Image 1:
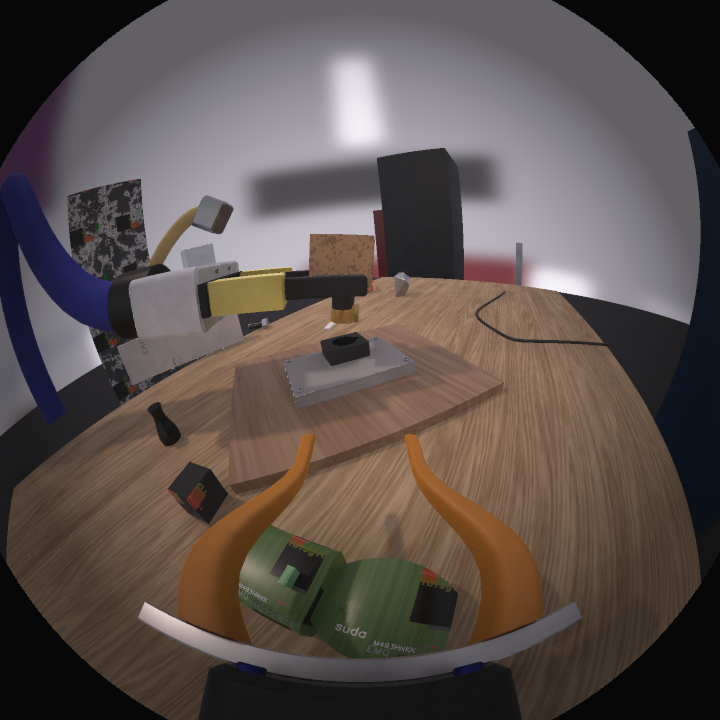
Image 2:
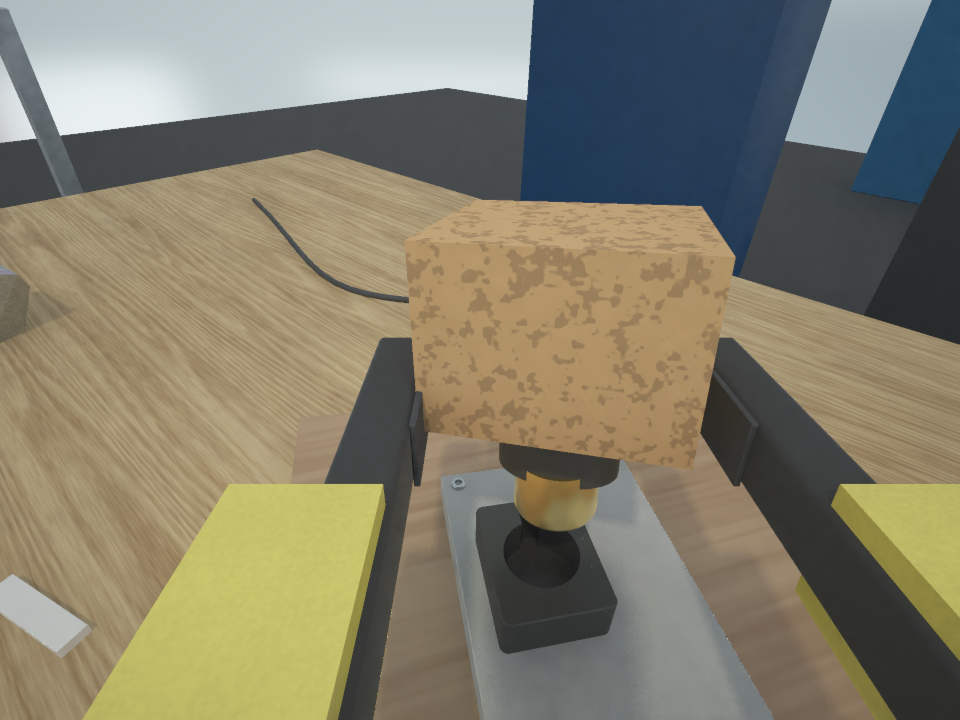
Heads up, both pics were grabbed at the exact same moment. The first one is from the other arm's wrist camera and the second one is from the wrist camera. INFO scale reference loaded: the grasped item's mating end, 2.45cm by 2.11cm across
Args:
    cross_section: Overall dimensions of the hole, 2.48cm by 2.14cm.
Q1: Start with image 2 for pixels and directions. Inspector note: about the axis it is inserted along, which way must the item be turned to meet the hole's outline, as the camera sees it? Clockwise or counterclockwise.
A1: counterclockwise
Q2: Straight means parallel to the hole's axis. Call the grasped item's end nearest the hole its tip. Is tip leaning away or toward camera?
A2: toward
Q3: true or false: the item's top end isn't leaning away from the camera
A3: false
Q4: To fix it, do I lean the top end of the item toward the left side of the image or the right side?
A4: Right side
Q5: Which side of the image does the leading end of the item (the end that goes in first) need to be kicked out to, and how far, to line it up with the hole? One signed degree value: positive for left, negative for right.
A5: 4°
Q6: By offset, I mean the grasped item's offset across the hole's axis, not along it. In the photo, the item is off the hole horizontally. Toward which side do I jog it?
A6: The left side
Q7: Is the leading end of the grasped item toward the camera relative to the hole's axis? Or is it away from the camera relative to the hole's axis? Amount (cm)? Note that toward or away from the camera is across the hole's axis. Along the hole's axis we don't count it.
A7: Away, 0.1 cm
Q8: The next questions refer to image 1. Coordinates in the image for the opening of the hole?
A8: [343, 341]
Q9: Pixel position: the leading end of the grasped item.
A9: [342, 320]
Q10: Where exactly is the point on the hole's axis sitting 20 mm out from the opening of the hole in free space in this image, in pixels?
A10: [341, 320]
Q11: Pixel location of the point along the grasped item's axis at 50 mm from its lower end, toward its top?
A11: [344, 263]
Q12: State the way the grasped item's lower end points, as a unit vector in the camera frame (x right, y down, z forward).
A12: [-0.05, 0.92, 0.39]
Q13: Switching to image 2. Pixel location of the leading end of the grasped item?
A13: [554, 503]
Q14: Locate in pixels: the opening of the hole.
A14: [541, 552]
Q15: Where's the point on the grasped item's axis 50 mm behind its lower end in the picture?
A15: [566, 323]
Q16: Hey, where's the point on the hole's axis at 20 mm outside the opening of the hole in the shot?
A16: [548, 504]
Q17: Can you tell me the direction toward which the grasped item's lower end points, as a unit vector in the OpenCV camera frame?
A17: [0.01, 0.90, 0.43]
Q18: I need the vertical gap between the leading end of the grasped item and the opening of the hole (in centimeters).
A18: 2.0 cm
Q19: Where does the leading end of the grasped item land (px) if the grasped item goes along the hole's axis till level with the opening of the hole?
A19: [547, 549]
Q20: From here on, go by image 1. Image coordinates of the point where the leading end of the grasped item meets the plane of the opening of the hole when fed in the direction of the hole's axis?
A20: [345, 341]
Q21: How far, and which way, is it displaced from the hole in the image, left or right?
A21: 1 mm right
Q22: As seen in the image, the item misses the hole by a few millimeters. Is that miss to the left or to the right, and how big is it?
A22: To the right, 1 mm
